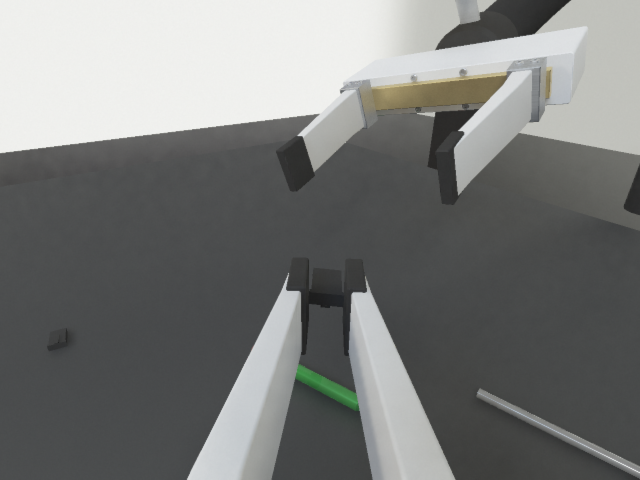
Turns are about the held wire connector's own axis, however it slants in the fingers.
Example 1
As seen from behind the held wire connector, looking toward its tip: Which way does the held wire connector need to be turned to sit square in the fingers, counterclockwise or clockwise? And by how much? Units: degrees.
5° counterclockwise
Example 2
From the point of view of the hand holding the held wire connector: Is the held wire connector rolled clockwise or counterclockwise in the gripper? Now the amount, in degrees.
5° clockwise
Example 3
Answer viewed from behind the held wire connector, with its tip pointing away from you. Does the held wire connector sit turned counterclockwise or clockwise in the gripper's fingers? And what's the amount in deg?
5° clockwise
